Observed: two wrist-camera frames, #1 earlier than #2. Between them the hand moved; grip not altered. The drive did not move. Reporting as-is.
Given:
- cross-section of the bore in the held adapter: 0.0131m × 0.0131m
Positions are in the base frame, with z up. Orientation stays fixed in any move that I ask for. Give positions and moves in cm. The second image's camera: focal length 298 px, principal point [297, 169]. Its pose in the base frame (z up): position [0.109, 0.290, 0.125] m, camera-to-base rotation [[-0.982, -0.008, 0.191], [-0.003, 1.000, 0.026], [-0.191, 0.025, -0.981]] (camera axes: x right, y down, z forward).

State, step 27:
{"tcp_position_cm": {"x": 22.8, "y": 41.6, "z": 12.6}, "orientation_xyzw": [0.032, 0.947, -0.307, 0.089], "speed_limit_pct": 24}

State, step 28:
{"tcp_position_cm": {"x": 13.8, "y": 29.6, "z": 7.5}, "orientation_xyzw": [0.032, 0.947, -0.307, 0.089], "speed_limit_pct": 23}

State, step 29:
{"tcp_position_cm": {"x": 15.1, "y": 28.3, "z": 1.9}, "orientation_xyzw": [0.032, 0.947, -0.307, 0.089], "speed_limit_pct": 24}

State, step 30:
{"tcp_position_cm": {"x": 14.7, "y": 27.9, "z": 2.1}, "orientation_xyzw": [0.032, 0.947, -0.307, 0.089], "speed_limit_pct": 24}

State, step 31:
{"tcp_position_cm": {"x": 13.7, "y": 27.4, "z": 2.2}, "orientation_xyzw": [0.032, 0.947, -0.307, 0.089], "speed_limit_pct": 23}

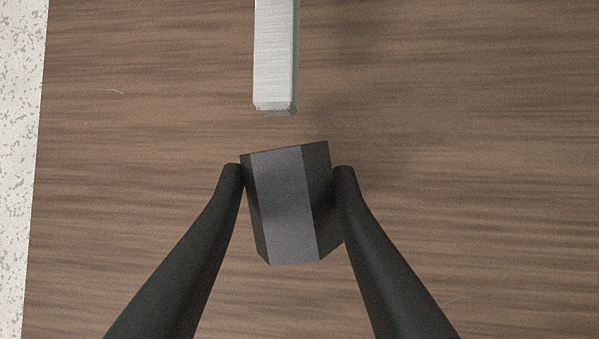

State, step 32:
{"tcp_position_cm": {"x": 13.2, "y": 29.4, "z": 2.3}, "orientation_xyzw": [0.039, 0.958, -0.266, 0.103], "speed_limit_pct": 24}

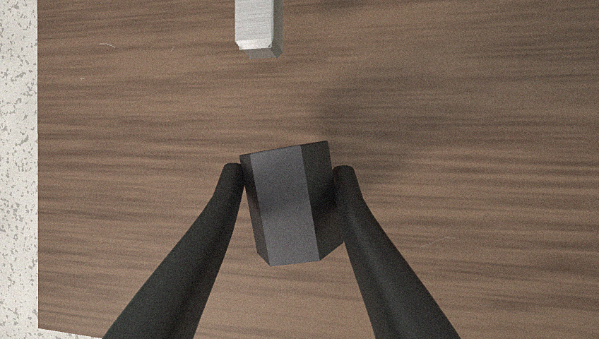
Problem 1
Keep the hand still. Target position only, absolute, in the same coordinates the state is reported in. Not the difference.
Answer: {"x": 13.2, "y": 29.4, "z": 2.3}
